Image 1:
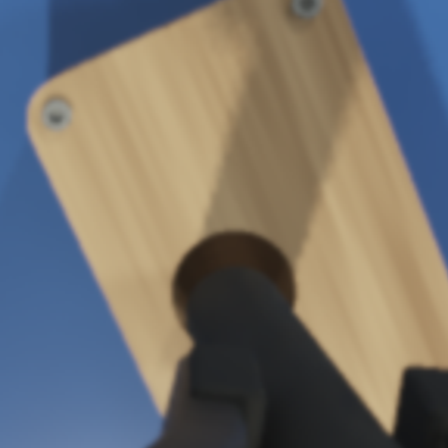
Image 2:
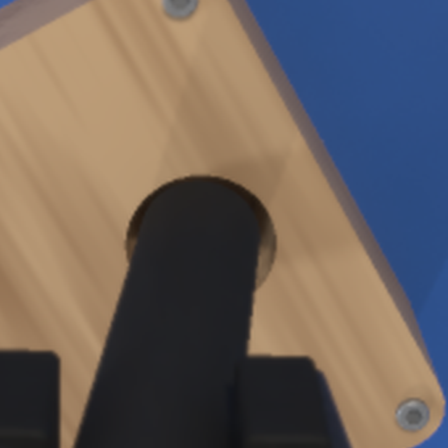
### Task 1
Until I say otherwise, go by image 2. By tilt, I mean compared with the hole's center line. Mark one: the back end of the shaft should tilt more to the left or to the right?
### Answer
right

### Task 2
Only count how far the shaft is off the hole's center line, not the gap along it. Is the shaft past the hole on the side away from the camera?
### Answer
No
